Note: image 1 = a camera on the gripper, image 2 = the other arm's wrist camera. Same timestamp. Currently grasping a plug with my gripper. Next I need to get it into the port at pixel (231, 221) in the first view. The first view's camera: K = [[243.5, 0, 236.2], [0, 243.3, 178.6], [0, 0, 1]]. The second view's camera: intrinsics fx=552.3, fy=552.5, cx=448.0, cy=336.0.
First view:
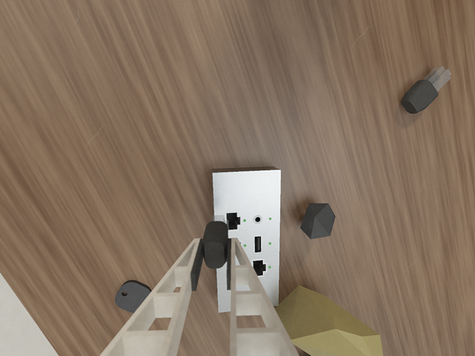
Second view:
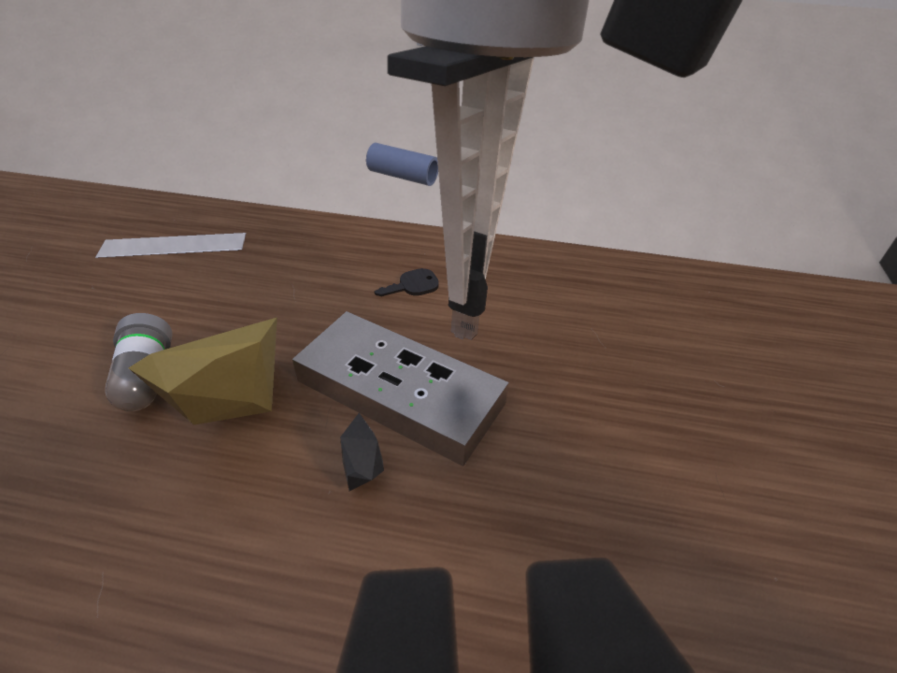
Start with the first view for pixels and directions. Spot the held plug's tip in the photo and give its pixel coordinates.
(218, 224)
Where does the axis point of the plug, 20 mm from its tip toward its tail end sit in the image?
(216, 240)
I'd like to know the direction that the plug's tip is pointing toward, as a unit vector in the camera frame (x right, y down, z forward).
[-0.01, -0.23, 0.97]
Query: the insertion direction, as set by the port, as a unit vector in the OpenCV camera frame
[-0.13, -0.20, 0.97]
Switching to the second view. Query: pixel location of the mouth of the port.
(439, 370)
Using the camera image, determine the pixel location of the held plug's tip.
(464, 333)
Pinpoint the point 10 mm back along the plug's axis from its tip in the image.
(465, 316)
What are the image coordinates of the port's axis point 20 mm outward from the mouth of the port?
(440, 343)
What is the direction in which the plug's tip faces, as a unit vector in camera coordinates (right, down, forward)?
[-0.06, 0.80, 0.59]
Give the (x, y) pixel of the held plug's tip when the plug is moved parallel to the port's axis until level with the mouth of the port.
(462, 364)
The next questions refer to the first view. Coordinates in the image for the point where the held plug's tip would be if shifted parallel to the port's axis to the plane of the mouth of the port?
(216, 211)
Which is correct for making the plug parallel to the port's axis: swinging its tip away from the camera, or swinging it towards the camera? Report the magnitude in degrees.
0 degrees
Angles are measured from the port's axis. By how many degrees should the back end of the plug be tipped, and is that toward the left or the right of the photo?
7°, toward the right.
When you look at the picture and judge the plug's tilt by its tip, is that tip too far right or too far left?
The tip is too far right.
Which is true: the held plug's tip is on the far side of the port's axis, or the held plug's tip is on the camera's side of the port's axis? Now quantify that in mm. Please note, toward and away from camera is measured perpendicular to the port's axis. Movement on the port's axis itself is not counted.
10 mm to the camera's side
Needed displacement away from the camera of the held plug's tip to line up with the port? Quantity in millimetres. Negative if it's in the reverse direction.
10
